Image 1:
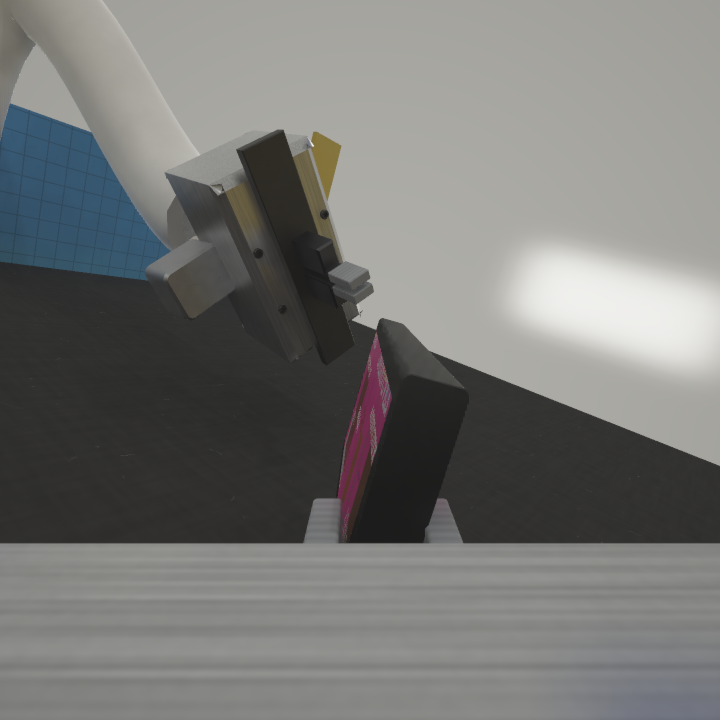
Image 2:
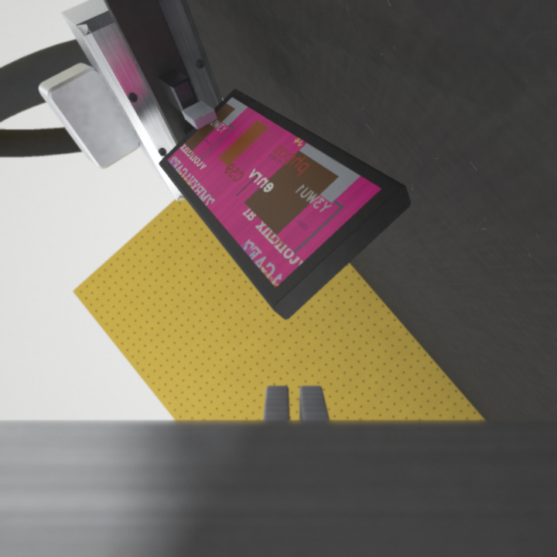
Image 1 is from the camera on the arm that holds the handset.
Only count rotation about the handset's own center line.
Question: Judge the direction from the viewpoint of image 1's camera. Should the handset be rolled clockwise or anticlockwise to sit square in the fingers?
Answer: anticlockwise

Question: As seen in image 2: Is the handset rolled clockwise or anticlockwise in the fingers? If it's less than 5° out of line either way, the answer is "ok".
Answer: anticlockwise

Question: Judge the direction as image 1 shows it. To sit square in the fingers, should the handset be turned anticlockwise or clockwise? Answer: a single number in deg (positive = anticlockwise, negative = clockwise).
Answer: 16

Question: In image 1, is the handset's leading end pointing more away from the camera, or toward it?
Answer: away
